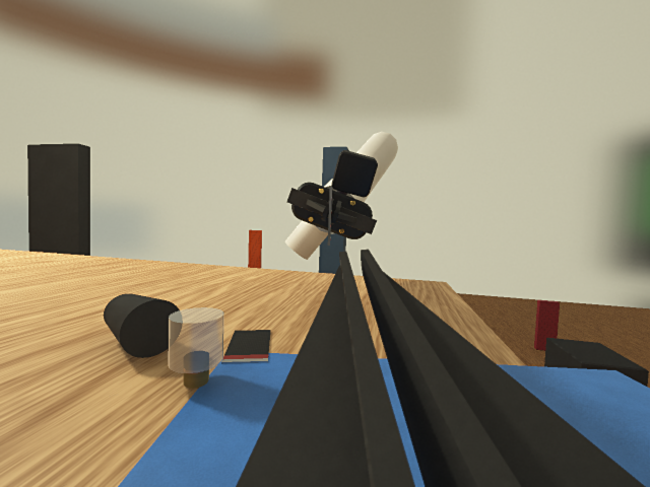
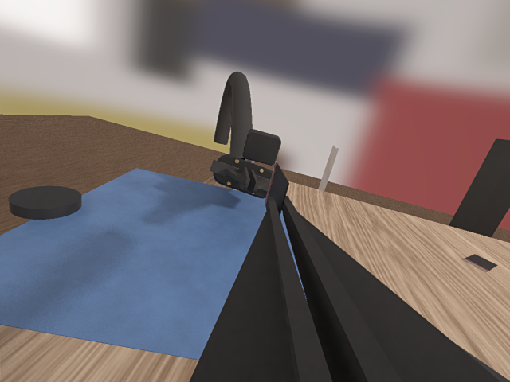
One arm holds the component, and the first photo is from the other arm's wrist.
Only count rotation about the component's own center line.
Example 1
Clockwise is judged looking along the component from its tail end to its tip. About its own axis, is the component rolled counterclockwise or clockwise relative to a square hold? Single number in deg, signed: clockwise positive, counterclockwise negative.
19
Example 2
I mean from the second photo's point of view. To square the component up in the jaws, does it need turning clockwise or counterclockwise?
Counterclockwise
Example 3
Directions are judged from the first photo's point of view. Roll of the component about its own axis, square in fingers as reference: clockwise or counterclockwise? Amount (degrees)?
19° counterclockwise
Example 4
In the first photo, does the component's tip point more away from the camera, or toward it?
Toward
